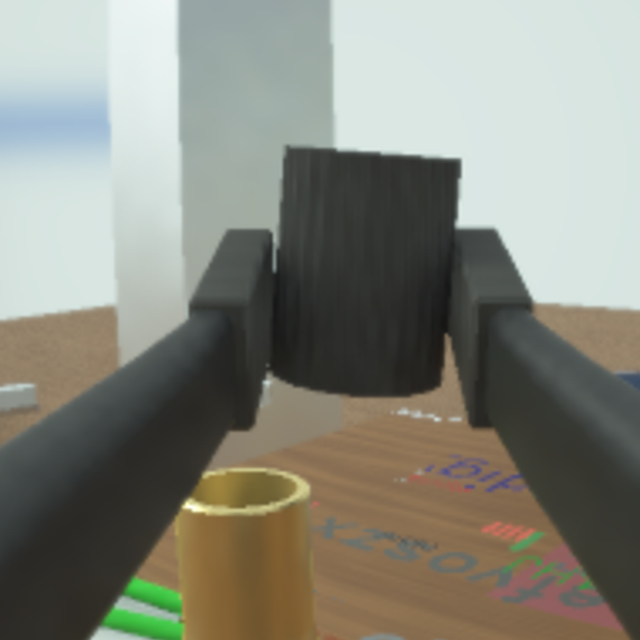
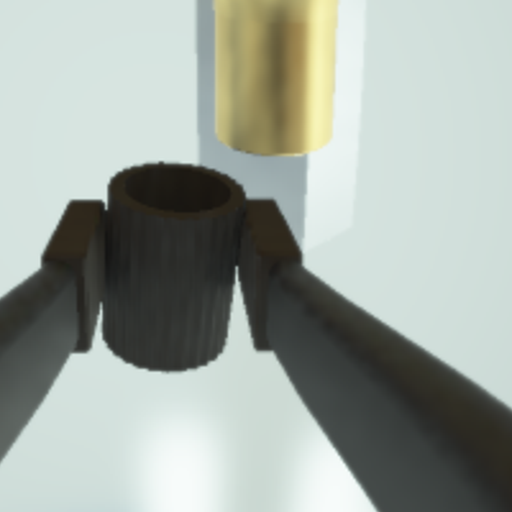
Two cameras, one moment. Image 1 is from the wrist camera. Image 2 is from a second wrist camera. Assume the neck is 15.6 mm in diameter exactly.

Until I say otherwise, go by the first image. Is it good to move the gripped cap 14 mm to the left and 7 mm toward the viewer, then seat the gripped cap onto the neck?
Not yet. Tilt the gripped cap's rear end 6° to the left, pivoting on its leading end. Then make that move, and guide it straight on.

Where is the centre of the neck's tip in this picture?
[241, 488]

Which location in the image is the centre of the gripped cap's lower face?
[355, 375]

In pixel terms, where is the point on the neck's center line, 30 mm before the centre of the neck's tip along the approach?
[230, 225]

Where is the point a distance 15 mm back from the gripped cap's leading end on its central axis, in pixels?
[365, 250]

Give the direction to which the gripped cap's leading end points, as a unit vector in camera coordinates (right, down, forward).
[-0.08, 1.00, 0.02]

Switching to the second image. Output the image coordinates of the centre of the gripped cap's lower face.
[177, 188]

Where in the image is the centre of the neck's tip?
[274, 135]

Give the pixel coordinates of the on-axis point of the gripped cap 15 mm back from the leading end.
[169, 275]

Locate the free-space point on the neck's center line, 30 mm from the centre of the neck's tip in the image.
[266, 322]

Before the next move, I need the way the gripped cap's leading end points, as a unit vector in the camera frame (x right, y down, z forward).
[0.07, -0.93, -0.37]

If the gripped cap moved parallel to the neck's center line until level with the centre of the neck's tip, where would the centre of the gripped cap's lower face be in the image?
[175, 116]

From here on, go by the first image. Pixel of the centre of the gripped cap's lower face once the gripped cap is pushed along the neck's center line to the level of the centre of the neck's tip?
[357, 465]

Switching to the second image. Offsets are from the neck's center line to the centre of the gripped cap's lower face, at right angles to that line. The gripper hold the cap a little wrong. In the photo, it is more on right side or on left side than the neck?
Left side

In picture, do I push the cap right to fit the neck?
Yes

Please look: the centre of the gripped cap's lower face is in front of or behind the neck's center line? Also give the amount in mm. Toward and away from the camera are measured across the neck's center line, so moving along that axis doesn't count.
behind, 7 mm

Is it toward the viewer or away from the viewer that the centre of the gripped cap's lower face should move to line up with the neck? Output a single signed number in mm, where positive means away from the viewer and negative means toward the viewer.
-7
